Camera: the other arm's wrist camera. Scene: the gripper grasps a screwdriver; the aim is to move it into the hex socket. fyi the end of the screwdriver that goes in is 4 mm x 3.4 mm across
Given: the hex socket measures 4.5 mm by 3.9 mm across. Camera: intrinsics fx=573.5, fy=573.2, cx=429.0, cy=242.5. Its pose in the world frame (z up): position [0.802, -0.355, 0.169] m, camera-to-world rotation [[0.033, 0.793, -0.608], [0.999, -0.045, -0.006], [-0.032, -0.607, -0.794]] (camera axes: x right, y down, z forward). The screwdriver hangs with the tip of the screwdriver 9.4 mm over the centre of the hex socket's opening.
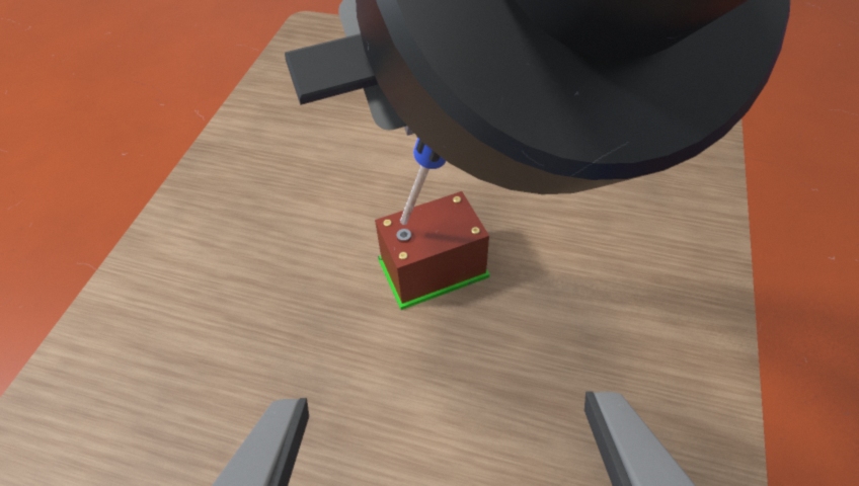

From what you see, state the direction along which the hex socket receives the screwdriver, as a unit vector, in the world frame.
[0.00, 0.00, -1.00]
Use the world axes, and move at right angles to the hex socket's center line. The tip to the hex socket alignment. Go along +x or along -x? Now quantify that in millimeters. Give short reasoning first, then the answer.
Move right ≈ -0.7 mm, along [-0.08, 1.00, 0.00]
Move to the far side ≈ -1.0 mm, along [-1.00, -0.08, 0.00]
x: -0.7 × -0.08 + -1.0 × -1.0 = 1.1 mm
Answer: 1.1 mm +x
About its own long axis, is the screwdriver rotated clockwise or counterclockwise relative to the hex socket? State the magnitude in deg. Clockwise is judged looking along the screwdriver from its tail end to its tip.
Can't tell exactly from this view: somewhere between 33° clockwise and 7° counterclockwise. I'd look again from closer, or from another side.
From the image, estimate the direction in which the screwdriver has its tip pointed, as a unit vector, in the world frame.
[-0.24, -0.23, -0.94]
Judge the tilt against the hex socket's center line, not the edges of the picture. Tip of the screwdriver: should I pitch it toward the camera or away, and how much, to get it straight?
Toward, 16°
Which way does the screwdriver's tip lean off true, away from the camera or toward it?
Away
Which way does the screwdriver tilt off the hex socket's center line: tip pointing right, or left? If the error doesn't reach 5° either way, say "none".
left
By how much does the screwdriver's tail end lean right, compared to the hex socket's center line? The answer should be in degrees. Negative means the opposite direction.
+12
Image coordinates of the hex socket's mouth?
x=403, y=234
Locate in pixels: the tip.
x=403, y=221
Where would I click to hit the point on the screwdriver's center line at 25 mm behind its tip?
x=412, y=199
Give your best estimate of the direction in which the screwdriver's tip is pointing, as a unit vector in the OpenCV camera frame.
[-0.21, 0.39, 0.90]
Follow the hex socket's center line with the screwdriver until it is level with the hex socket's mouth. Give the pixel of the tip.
x=404, y=232
